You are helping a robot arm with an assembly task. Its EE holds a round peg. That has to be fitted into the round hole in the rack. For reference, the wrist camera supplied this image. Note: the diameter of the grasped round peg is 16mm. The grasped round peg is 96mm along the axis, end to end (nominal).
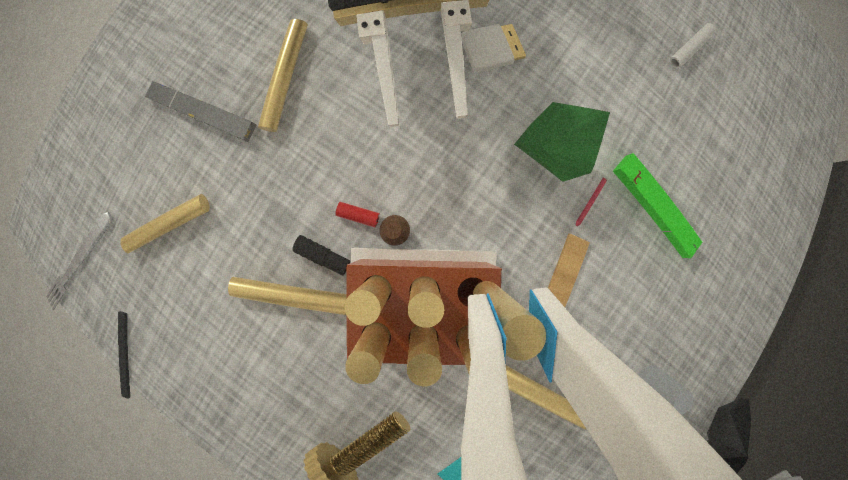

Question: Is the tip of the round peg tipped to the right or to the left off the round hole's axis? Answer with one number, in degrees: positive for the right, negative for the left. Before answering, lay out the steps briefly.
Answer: Tip at (486, 294)
50 mm back along its center line: (501, 311)
If it were straight, that would be at (504, 311)
The difference has a component of 3.8 px to the left
At about 2.17 px/mm, that's 3.8 / 2.17 = 1.8 mm
Its tail end leans asin(1.8 / 50) = 2° that way, so its tip points to the right
=> 2
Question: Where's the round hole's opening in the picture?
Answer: (472, 292)
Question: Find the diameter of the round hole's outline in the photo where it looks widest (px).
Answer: 31
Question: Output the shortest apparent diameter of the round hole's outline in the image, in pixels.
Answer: 30
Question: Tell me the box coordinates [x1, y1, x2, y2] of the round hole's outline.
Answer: [457, 277, 487, 307]
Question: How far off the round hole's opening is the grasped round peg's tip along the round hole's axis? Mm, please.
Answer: Hard to tell when looking along the axis: roughly 0 to 18 mm. A look from the side would help.
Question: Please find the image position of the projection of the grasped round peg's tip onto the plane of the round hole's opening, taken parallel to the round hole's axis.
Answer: (485, 293)
